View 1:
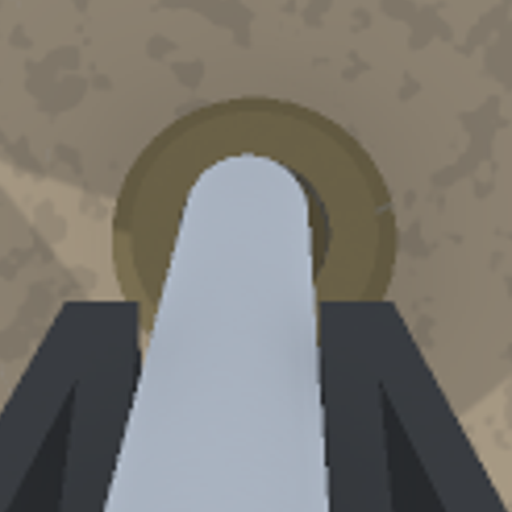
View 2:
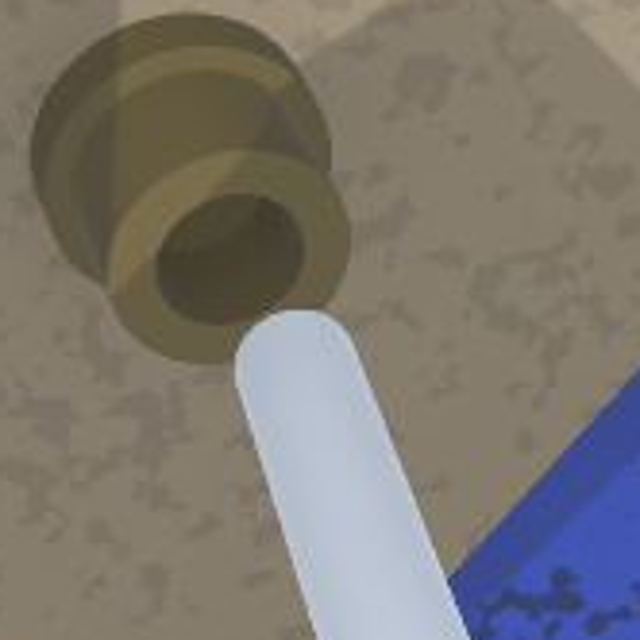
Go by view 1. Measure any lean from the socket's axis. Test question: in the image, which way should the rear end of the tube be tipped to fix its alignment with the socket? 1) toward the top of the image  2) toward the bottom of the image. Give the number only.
1
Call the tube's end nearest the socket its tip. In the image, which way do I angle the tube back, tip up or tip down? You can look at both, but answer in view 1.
Tip down
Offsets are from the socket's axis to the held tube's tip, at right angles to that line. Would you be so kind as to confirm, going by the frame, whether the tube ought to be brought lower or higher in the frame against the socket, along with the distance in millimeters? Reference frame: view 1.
Lower, 1 mm
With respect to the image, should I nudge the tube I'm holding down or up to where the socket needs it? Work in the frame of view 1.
down
